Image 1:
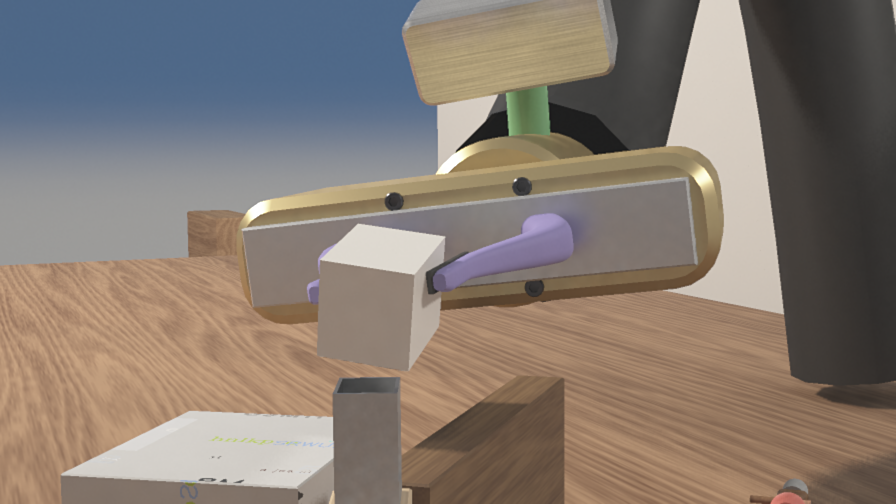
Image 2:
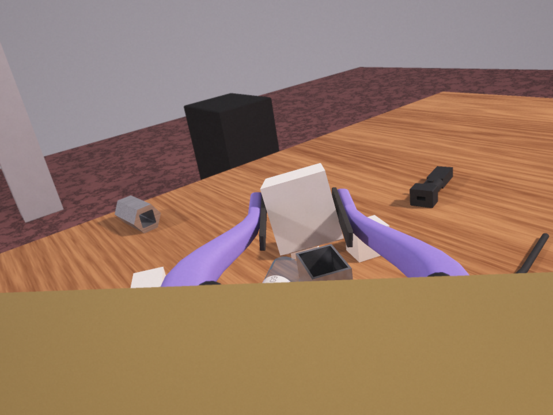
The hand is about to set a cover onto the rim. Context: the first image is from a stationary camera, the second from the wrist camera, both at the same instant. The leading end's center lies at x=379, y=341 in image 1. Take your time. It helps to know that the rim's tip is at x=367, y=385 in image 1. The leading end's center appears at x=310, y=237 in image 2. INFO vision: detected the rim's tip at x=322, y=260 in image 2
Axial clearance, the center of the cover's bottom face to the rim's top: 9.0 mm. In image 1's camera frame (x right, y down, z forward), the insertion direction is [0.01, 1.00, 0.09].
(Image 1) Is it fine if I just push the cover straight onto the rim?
No. Swing the cover's tail end 3° to the left and 15° further from the camera, pivoting on its leading end. Roll it 14° anticlockwise, as seen from its tail end. Move the cover 2.7 mm to the left. Then push it straight on.

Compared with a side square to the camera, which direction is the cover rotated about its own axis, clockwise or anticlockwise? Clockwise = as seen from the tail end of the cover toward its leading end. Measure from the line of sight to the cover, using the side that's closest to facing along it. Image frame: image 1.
clockwise
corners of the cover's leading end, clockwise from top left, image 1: x=354, y=313, x=438, y=327, x=408, y=372, x=316, y=356
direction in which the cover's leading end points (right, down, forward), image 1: [-0.07, 0.94, 0.34]
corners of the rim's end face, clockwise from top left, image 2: x=295, y=253, x=331, y=243, x=351, y=268, x=312, y=279
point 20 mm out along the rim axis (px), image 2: x=315, y=203
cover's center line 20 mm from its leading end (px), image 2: x=293, y=176
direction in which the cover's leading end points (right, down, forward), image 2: [0.28, 0.94, 0.17]
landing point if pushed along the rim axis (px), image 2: x=314, y=262
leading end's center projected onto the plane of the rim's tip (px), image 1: x=380, y=385

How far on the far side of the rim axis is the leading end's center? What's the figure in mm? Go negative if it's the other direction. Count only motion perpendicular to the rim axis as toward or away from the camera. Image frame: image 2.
-0.5
